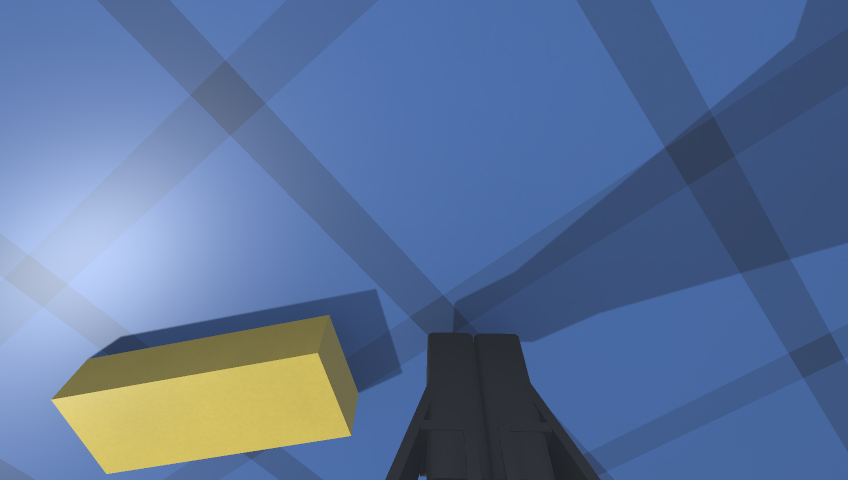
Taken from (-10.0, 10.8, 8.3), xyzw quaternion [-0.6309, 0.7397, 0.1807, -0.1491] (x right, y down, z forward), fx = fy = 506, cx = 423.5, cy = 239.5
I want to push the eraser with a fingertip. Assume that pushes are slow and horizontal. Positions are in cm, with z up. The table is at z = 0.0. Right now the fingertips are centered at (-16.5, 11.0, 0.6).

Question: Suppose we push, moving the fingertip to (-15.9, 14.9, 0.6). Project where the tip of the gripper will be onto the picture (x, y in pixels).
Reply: (267, 354)

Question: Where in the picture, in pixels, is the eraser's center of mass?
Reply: (215, 396)

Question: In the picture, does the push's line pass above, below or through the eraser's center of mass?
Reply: Above it

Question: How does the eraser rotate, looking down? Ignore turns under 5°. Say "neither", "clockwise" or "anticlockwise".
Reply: anticlockwise
